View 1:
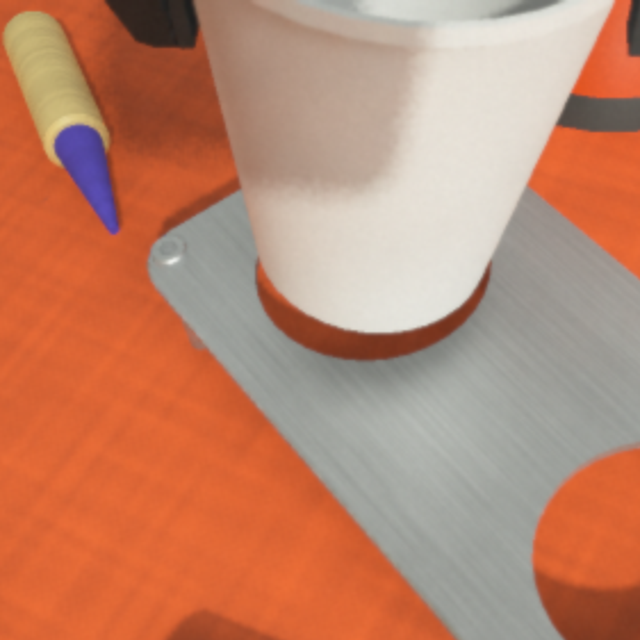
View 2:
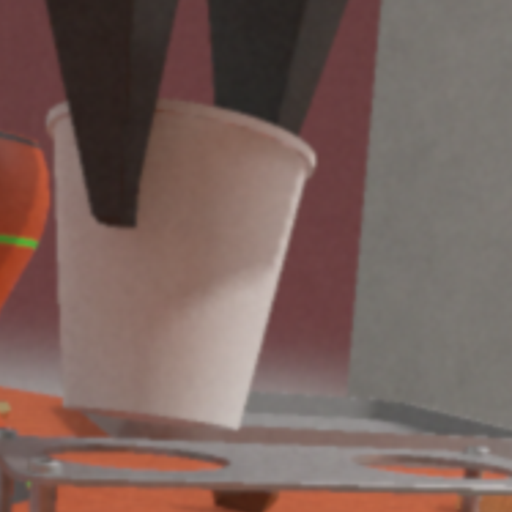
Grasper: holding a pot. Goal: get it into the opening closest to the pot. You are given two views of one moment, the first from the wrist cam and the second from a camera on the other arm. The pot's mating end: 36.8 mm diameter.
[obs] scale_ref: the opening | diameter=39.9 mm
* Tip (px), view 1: [372, 239]
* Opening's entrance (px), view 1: [372, 264]
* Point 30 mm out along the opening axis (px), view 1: [355, 115]
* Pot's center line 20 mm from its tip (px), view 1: [382, 138]
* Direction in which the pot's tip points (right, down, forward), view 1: [-0.08, 0.44, 0.89]
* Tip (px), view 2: [151, 418]
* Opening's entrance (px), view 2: [137, 456]
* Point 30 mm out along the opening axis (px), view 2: [144, 311]
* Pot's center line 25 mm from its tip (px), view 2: [164, 299]
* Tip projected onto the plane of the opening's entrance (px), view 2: [149, 457]
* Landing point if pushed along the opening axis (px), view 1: [376, 274]

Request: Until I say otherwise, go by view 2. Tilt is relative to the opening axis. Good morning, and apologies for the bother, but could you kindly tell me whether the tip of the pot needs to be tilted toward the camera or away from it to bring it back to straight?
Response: Away

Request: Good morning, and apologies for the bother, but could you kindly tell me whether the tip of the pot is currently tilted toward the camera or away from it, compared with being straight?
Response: Toward

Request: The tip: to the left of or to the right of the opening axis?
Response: Right

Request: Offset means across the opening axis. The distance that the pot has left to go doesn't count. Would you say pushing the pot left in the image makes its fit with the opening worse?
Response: No

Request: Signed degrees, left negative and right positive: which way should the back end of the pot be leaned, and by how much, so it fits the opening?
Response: -4°

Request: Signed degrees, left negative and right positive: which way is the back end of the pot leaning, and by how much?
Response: +4°

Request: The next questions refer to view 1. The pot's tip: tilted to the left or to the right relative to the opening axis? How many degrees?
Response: 9 degrees left

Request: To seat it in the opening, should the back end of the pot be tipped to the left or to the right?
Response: left
